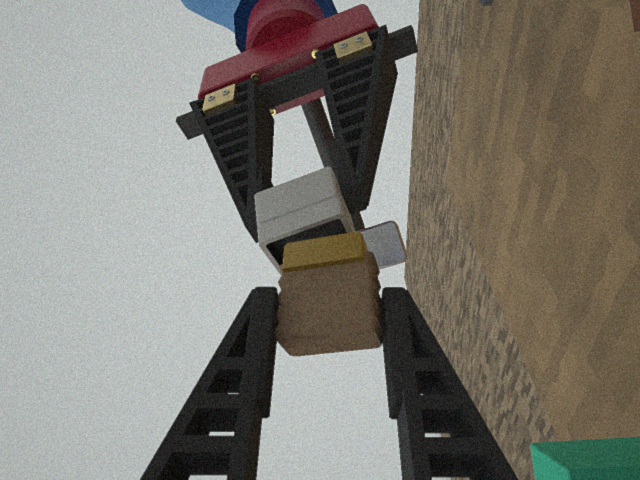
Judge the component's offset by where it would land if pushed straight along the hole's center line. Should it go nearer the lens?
No
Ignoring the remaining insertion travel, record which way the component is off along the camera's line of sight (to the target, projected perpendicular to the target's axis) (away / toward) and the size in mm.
Toward, 2 mm
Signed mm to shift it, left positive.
5 mm
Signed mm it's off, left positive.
-5 mm
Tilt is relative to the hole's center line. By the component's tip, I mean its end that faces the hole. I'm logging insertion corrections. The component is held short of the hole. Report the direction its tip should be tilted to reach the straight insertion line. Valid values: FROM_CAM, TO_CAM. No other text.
FROM_CAM
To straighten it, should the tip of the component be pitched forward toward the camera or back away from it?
The tip should be pitched back away from the camera.
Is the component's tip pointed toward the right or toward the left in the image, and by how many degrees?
Toward the right, 11°
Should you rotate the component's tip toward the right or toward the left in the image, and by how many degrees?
Toward the left, 11°
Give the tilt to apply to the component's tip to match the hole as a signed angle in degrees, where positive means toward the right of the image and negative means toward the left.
-11°
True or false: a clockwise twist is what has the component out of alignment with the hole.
True
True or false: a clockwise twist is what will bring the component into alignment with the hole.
False
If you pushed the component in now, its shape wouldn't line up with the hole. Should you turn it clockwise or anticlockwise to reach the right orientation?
Turn it anticlockwise.
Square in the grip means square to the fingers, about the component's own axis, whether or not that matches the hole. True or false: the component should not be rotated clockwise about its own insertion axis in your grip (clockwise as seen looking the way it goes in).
False
